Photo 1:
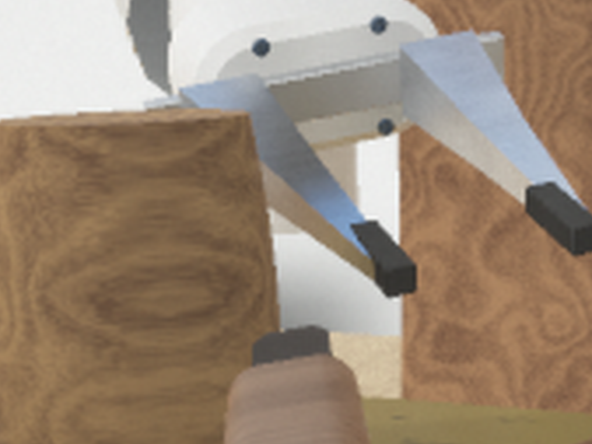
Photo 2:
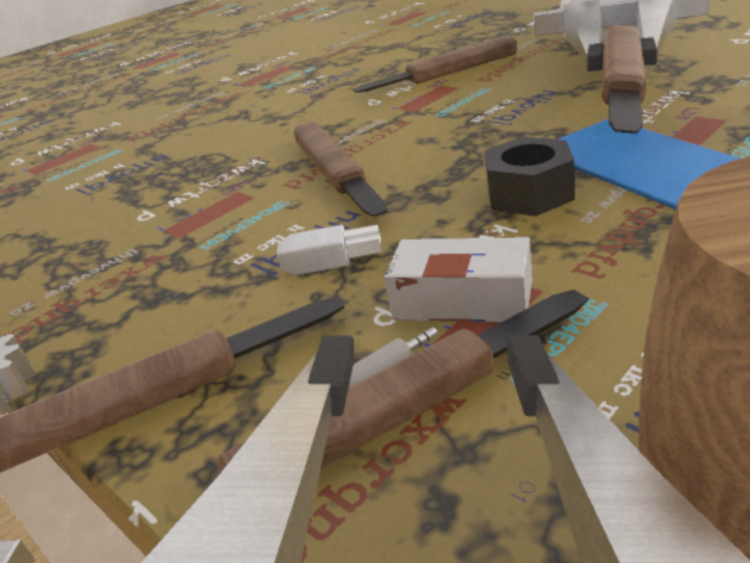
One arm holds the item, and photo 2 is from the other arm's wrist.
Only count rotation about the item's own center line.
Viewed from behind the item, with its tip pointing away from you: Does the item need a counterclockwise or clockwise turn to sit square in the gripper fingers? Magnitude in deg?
clockwise, 10 degrees
